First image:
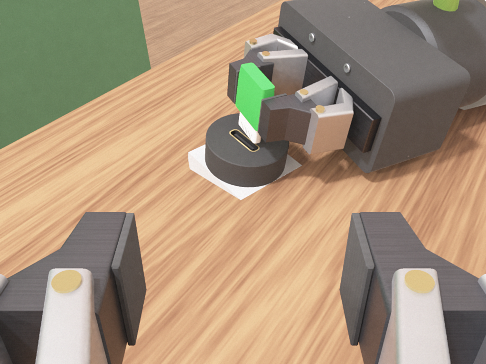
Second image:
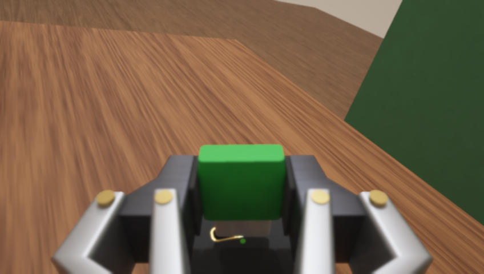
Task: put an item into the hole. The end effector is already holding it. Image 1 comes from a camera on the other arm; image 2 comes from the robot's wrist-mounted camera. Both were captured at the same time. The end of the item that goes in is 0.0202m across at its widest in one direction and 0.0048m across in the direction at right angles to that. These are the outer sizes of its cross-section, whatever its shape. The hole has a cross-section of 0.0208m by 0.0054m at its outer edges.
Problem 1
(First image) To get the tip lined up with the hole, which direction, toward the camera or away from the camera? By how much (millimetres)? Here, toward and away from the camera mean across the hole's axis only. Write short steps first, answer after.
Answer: The first image: tip at (249, 132), hole at (244, 140)
The second image: tip at (242, 231), hole at (239, 229)
Let g be the gap along the axis, d the offset away from the first image's camera, and s the offset to the right in the first image
s ≈ 2.3 mm
In the first image it looks 4.7 mm out along the axis: 0.77 g + 0.64 d = 4.7
In the second image it looks -0.6 mm out along the axis: 0.6 g - 0.43 d - 0.67 s = -0.6
Solving: g = 3.7 mm, d = 2.9 mm
=> 2.9 mm toward
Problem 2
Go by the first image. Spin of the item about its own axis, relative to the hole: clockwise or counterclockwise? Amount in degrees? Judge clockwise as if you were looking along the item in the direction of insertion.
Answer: 13° clockwise
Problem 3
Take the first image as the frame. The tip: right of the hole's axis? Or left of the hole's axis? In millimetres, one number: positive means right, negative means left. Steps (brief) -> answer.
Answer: Tip at (249, 132), hole at (244, 140)
Gap along the axis ≈ 3.7 mm
Pushed straight in, it lands at (248, 137)
Its miss has a component of 4.0 px right
Scale that way ≈ 1.74 px/mm
Offset = 4.0 / 1.74 = 2.3 mm
=> 2.3
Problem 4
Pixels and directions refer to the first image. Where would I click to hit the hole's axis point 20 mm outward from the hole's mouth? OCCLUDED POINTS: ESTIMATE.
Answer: (247, 112)
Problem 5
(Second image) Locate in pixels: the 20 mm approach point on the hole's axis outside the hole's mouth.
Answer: (239, 193)
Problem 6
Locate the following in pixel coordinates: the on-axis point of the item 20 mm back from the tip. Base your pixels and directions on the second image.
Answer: (242, 194)
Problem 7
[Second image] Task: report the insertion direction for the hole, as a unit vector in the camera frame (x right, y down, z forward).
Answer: [0.00, 0.81, 0.59]
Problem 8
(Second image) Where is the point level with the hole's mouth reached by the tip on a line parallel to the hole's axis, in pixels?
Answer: (242, 237)
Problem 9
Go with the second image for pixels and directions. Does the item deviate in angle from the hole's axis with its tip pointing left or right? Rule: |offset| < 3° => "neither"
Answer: neither
